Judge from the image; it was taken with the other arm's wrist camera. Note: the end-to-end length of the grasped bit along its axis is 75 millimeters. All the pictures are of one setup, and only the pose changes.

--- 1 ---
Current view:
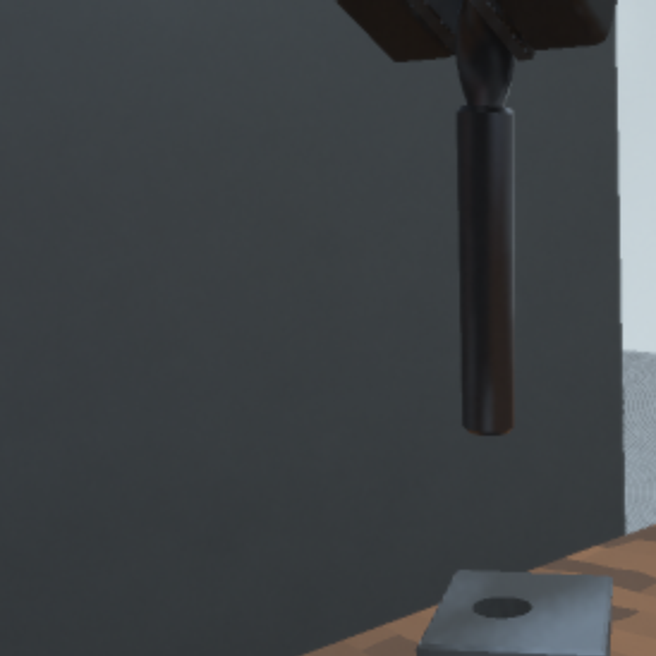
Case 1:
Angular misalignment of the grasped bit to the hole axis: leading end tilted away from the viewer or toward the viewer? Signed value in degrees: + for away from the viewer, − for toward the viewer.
+3
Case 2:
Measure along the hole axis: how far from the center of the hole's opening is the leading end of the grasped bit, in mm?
22.1 mm

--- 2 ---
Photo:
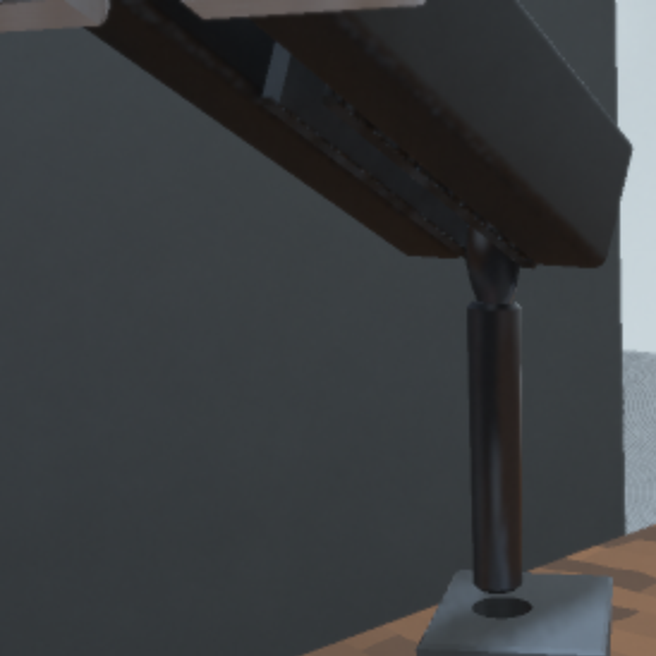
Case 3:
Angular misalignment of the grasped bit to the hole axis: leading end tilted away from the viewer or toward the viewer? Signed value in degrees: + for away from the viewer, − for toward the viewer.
0
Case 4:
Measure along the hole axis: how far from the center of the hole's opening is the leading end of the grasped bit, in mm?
2.7 mm

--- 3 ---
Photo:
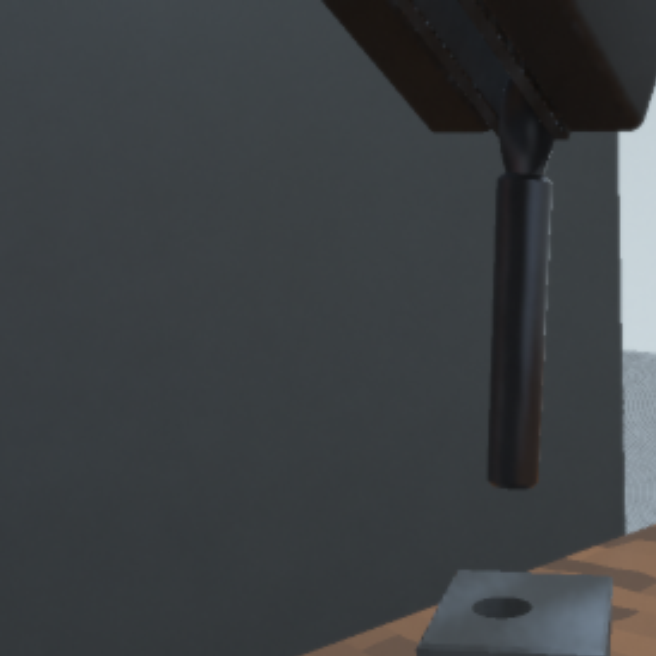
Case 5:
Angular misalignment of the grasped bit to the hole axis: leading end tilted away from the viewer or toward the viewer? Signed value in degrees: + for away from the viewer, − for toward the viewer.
-5
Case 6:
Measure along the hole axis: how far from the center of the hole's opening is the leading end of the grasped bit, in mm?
15.9 mm

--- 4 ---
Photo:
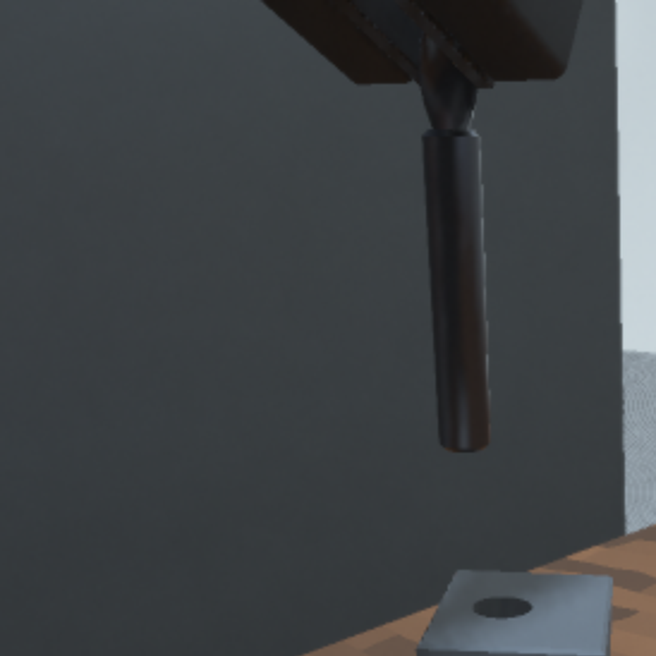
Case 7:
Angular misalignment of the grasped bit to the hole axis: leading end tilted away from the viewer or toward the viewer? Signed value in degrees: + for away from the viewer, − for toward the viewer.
+3
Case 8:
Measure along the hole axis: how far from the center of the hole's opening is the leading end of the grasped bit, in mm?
19.8 mm

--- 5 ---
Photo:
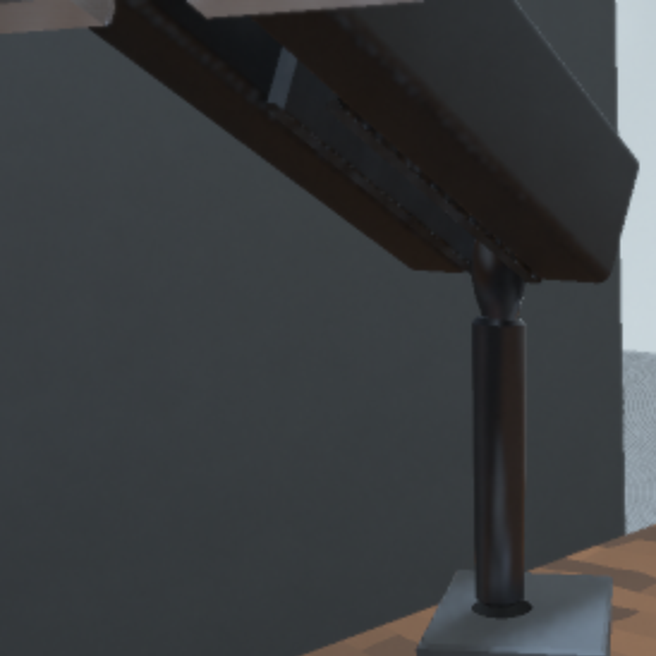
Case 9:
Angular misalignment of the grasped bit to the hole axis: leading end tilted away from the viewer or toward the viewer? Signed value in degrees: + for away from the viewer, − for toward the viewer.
0
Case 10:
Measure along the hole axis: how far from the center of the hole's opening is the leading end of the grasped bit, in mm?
1.1 mm
